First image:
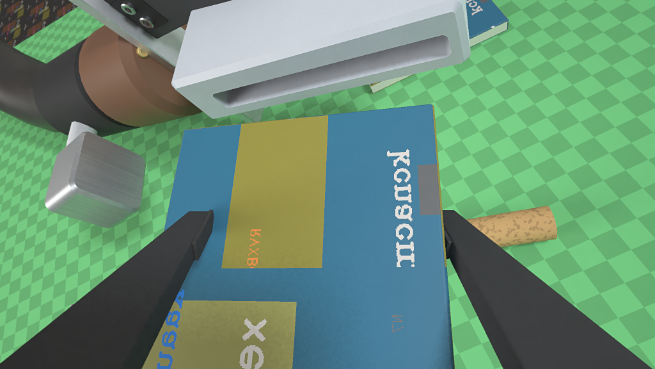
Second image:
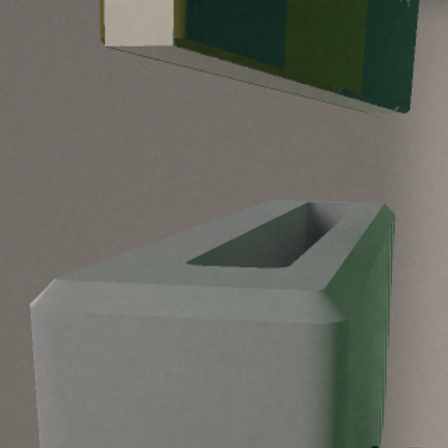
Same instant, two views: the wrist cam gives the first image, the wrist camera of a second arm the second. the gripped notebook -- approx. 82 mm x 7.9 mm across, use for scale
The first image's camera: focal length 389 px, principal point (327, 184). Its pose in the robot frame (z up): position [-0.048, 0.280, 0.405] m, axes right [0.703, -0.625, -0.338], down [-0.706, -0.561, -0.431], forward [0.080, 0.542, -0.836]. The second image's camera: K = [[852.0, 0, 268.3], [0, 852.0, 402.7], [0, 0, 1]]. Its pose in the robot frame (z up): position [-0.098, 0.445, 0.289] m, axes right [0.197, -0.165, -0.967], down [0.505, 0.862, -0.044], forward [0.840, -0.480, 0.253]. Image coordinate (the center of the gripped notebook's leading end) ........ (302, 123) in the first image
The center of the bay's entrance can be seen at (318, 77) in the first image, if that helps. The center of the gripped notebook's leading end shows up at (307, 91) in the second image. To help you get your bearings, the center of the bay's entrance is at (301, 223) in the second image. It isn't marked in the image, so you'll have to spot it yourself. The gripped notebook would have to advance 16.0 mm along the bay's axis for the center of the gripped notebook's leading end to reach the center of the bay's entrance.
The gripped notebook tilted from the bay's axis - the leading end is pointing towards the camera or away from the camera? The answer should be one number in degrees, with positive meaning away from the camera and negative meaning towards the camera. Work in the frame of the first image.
-0.7
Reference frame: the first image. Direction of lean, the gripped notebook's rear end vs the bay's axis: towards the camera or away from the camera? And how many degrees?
Away, 0.7 deg
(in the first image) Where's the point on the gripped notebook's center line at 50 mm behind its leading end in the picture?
(291, 282)
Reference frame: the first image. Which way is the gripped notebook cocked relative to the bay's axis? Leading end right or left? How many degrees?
Left, 1.9 deg
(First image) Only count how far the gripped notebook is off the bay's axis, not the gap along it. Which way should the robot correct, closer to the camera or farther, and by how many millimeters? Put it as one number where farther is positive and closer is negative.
-3.7 mm
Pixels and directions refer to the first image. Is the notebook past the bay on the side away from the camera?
Yes
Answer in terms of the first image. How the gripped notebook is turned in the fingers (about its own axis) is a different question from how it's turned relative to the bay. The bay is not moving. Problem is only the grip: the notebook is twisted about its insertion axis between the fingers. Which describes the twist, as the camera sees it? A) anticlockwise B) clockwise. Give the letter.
A
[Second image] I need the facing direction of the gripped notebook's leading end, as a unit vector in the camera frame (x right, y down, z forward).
[-0.04, 0.96, 0.28]
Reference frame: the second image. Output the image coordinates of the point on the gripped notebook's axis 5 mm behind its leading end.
(310, 46)
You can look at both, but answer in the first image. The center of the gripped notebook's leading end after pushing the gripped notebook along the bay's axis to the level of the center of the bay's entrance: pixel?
(306, 82)
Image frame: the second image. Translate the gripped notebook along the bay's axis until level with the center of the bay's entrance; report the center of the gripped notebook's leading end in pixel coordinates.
(304, 227)
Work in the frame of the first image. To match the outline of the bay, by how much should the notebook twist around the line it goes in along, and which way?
Anticlockwise, 10.9°.
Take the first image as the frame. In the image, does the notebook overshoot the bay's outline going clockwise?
Yes.
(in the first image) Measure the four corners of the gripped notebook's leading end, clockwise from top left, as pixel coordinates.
(184, 129), (433, 103), (433, 116), (195, 139)
